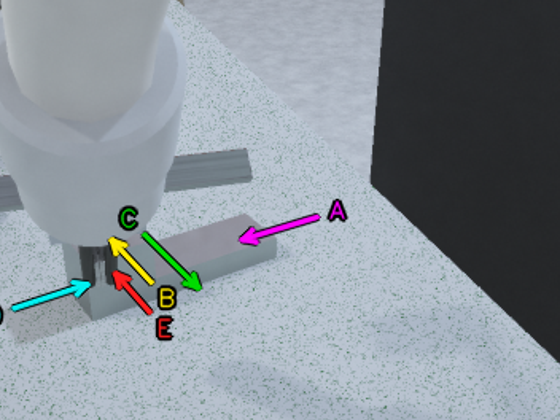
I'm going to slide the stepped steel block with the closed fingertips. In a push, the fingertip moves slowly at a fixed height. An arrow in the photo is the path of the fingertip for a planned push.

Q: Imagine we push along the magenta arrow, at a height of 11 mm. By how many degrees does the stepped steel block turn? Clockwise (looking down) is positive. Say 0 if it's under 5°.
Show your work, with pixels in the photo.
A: The push goes from (317, 217) to (242, 239).
In the photo, it goes mostly left.
The center of mass is at (151, 260). Projected to the push's height, it's at (151, 266).
The push's line passes through the center of mass.
Pushing left, through the center of mass, slides it with almost no turn.
Answer: 0
